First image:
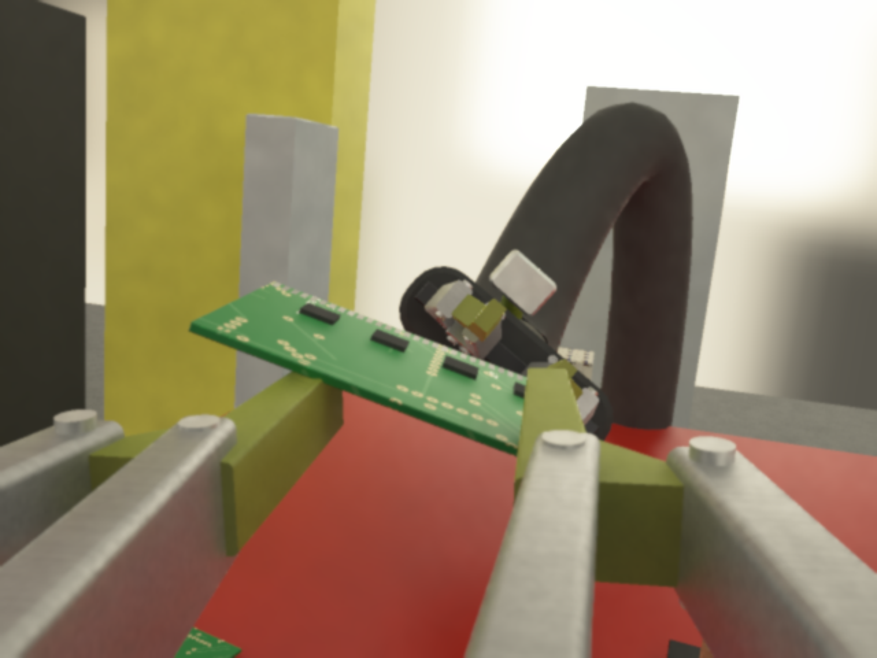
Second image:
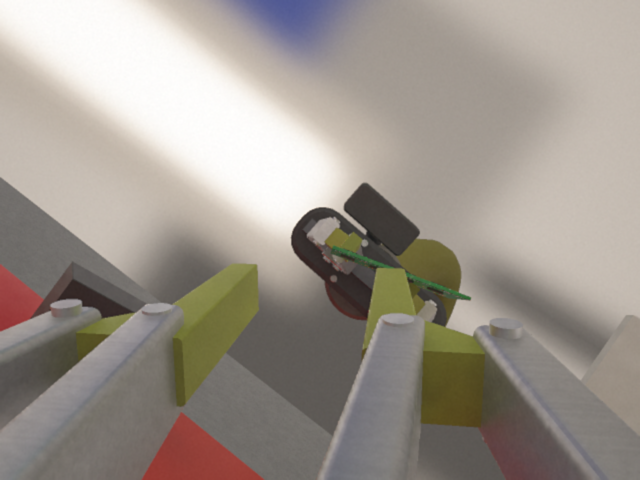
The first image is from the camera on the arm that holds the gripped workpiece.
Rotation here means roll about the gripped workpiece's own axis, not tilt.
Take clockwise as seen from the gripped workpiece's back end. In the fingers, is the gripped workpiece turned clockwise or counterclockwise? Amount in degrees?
clockwise, 20°
